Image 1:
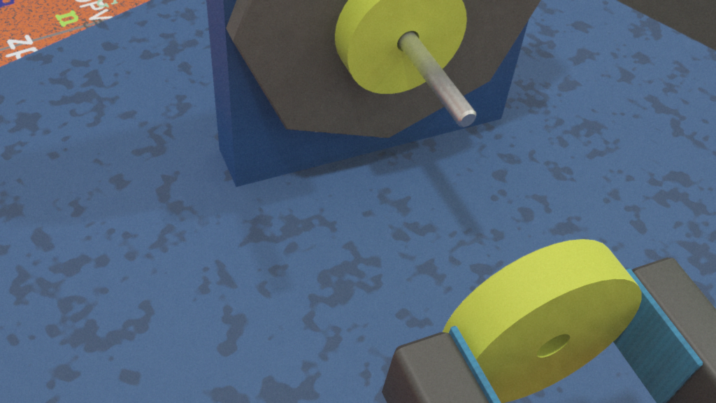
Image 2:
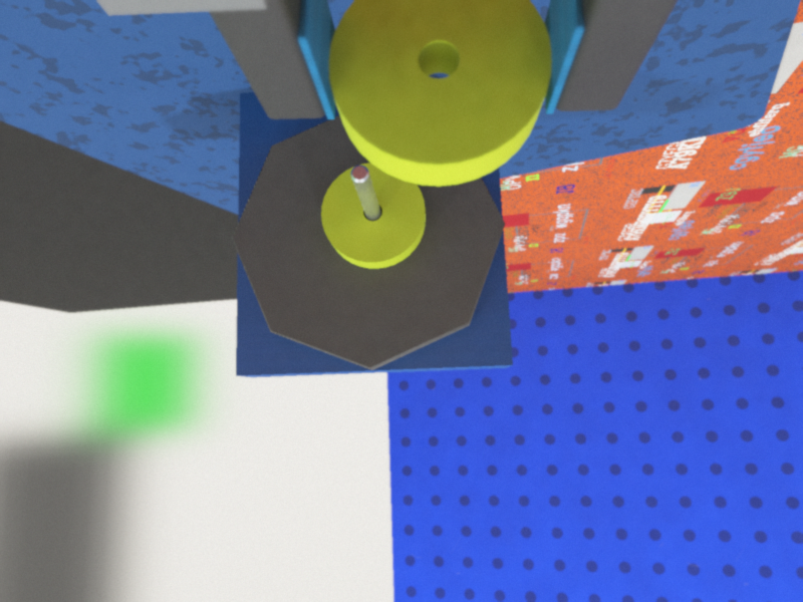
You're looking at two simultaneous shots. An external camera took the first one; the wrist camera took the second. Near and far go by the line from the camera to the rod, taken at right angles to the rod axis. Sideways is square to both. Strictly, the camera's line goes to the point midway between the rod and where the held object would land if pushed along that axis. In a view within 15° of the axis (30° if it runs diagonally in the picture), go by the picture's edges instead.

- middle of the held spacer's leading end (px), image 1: (526, 305)
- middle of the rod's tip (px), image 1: (468, 120)
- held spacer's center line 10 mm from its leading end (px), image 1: (551, 342)
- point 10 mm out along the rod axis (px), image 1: (484, 142)
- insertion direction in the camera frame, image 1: [-0.40, -0.70, 0.59]
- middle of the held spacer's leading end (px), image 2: (438, 90)
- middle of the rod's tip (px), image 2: (359, 172)
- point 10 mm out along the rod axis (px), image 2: (355, 160)
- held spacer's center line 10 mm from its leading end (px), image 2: (438, 62)
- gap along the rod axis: 68.7 mm
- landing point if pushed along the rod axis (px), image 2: (437, 202)
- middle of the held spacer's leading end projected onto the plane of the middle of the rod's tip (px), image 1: (392, 108)

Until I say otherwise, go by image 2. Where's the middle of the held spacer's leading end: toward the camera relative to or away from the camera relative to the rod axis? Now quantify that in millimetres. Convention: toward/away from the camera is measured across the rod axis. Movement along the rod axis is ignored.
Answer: toward, 15.3 mm

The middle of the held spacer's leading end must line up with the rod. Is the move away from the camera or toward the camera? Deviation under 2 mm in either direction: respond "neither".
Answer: away

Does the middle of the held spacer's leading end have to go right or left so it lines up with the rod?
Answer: left

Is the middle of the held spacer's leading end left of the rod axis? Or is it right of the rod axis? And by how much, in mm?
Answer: right, 24.0 mm
